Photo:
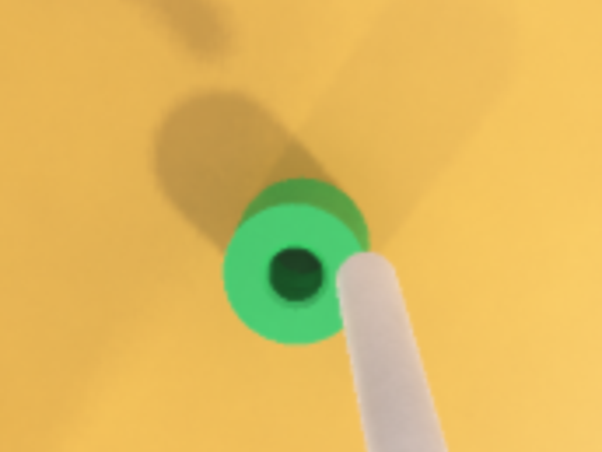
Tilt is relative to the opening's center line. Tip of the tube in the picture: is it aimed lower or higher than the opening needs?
higher
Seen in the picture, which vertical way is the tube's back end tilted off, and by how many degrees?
Down, 4°
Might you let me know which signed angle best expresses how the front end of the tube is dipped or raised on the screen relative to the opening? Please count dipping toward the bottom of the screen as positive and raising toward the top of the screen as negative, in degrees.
-4°
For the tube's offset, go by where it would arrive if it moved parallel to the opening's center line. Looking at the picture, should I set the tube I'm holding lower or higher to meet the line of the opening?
lower
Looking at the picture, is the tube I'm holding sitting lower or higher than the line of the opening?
higher
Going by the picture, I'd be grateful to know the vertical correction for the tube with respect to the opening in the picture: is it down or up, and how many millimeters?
Down, 4.6 mm
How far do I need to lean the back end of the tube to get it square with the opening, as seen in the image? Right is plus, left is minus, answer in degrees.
-5°
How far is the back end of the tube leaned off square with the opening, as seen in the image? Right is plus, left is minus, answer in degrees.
5°
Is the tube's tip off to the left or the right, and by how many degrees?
The left, 5°
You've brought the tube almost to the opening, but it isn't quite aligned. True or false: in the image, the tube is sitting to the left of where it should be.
False
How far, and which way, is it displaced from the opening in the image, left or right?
11.6 mm right
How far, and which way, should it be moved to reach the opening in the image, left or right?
11.6 mm left
